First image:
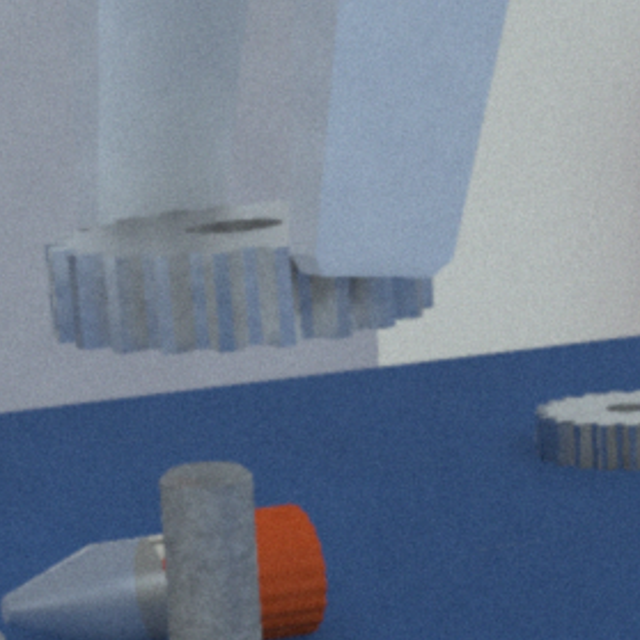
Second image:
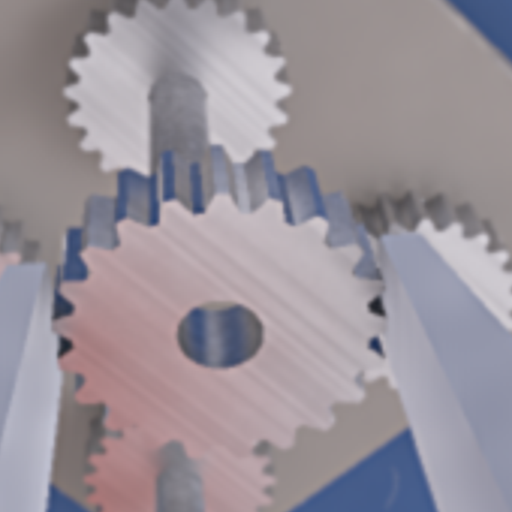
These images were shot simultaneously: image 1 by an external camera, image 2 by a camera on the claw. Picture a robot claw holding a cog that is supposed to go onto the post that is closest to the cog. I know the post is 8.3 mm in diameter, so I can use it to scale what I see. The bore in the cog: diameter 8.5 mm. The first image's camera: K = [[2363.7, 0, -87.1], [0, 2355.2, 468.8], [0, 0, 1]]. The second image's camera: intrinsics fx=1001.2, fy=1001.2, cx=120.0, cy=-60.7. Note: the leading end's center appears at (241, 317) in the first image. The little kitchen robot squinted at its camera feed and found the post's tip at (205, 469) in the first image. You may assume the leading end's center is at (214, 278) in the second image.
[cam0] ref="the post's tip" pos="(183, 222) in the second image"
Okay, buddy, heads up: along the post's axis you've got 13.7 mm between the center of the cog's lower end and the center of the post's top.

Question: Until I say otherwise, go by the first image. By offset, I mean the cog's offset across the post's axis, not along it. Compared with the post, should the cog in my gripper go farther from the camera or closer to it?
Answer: It should go farther from the camera.

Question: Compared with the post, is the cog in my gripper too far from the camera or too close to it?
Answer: It's too close to the camera.

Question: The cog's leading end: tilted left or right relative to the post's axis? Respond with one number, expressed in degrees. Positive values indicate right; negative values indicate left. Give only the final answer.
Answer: 1

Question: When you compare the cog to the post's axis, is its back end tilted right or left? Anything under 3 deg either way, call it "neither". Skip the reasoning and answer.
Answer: neither

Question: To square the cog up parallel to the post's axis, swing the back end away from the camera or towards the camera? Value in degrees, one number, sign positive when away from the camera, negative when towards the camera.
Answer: 1

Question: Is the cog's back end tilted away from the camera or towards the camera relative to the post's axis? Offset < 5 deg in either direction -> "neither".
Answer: neither
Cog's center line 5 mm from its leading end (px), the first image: (237, 261)
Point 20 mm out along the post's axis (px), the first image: (191, 247)
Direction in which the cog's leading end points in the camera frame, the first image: [0.11, 0.97, 0.21]
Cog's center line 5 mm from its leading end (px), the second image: (218, 312)
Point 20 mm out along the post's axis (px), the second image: (189, 344)
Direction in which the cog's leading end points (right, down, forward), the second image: [0.02, -0.37, 0.93]
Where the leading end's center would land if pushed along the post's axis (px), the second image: (207, 200)
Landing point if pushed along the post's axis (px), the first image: (250, 470)
